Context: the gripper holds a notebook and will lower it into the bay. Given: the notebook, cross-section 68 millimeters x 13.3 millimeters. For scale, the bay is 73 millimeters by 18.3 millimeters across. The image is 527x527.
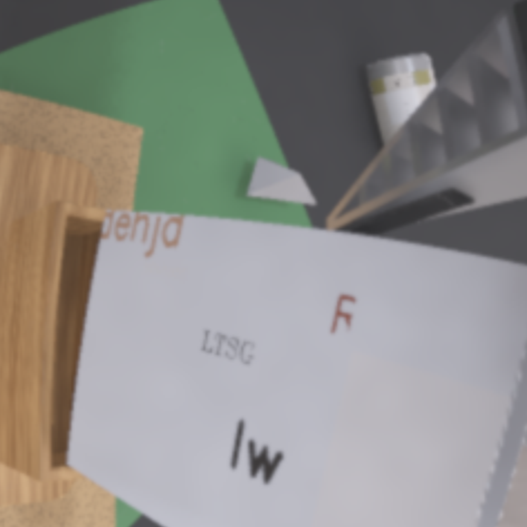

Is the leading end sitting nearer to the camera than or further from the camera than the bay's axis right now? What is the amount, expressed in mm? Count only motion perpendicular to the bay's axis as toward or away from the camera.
2.7 mm nearer
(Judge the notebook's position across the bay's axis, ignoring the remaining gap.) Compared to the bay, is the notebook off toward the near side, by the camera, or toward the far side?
Toward the near side, 2.7 mm.
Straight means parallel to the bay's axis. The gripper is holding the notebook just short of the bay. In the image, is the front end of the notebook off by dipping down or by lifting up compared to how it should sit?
up
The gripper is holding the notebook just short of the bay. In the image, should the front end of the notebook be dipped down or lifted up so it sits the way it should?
down
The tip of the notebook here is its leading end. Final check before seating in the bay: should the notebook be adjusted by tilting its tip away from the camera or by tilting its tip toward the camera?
It should be adjusted by tilting its tip 5° away from the camera.
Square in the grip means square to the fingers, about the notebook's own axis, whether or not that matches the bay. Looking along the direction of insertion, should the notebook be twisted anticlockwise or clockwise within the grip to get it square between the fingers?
clockwise
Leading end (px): (103, 341)
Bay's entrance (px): (84, 342)
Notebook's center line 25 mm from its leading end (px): (159, 360)
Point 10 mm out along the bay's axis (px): (100, 341)
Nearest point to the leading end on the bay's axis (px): (111, 341)
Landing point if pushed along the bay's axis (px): (76, 341)
